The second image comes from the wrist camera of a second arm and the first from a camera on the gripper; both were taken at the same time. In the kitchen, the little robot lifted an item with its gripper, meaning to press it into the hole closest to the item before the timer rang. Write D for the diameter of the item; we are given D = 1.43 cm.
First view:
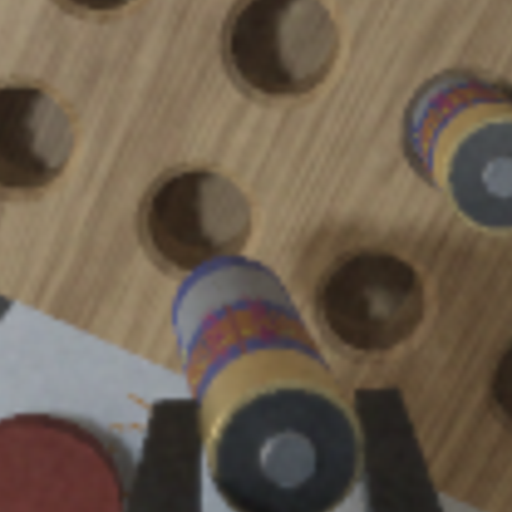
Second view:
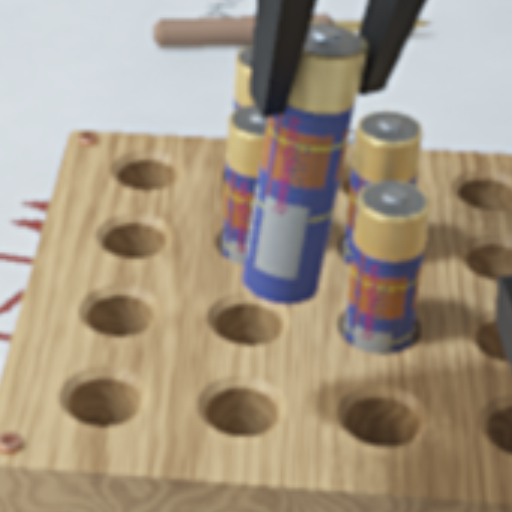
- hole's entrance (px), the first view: [199, 224]
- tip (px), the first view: [231, 312]
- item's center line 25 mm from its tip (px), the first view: [255, 373]
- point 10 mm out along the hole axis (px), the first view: [197, 240]
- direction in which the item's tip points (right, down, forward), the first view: [-0.10, -0.26, 0.96]
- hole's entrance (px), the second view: [242, 405]
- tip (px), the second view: [280, 283]
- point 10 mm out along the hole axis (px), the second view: [244, 367]
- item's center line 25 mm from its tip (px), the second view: [301, 167]
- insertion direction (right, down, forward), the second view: [0.00, 0.82, 0.57]
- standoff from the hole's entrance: 32.0 mm
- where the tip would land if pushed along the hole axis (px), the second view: [271, 412]
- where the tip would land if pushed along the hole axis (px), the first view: [233, 250]
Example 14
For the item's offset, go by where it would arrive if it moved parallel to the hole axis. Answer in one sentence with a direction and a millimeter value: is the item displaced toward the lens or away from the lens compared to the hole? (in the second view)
It is displaced 1.5 mm toward the lens.
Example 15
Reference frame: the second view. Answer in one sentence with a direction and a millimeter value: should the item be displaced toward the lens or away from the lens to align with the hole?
It should be displaced 1.5 mm away from the lens.
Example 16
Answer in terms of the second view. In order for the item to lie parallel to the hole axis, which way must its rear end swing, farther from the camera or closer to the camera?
closer
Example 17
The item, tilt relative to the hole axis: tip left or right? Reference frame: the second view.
left
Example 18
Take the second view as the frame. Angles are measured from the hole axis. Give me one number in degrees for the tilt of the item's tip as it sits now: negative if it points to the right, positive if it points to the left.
+5°
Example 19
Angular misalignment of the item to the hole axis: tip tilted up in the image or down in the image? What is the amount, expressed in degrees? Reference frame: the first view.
1 degree down
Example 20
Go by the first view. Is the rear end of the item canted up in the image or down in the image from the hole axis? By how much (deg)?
1 degree up
